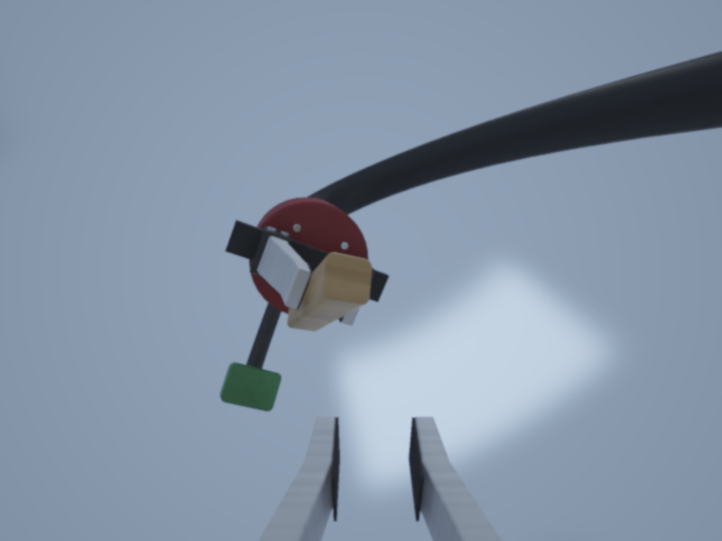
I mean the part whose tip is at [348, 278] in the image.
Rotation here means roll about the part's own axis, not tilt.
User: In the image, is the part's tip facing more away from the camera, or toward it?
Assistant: toward
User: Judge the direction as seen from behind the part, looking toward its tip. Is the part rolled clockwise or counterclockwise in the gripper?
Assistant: clockwise
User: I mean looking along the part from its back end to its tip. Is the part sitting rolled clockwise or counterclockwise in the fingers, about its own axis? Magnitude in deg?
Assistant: 7 deg clockwise
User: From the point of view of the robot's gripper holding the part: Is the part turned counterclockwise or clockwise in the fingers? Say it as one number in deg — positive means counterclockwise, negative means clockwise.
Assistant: -7
